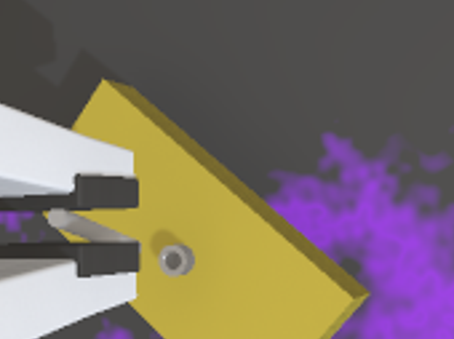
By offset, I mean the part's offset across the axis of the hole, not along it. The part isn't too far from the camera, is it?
Yes, it is.
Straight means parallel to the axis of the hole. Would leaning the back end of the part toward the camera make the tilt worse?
Yes
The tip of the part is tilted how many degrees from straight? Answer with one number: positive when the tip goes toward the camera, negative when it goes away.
-6.0°
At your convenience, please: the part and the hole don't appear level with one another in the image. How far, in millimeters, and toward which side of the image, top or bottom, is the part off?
Toward the top, 4 mm
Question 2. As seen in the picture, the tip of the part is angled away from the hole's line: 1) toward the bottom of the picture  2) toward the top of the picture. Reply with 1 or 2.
1
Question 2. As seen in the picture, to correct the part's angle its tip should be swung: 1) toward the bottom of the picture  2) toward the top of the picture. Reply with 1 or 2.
2
